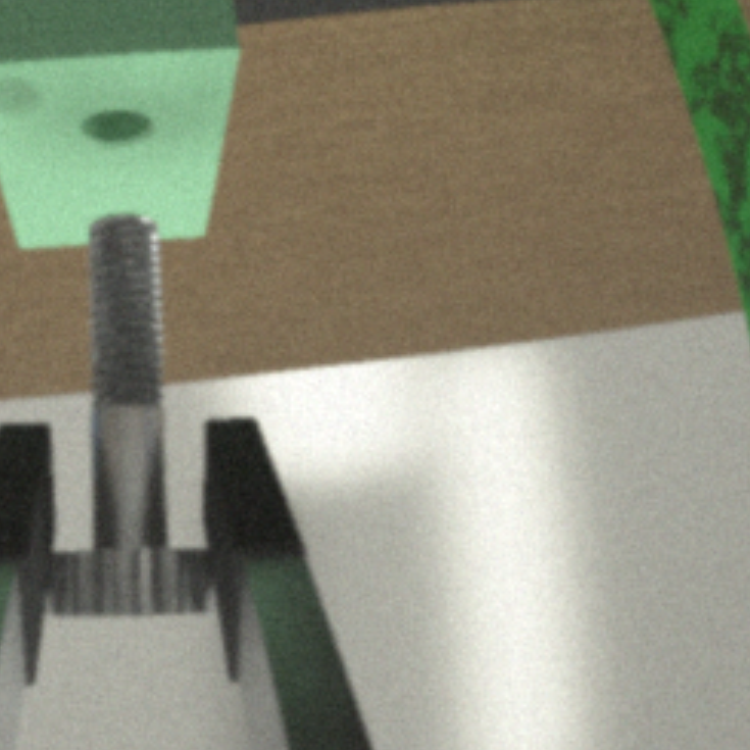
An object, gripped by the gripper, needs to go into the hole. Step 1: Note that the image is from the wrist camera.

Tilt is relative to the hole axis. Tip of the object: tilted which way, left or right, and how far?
3° to the right
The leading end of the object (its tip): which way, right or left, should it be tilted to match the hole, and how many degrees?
Left, 3°
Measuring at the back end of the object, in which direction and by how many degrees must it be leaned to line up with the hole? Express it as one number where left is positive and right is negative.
-3°
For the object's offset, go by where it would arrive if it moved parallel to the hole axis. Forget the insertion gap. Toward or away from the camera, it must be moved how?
Away from the camera
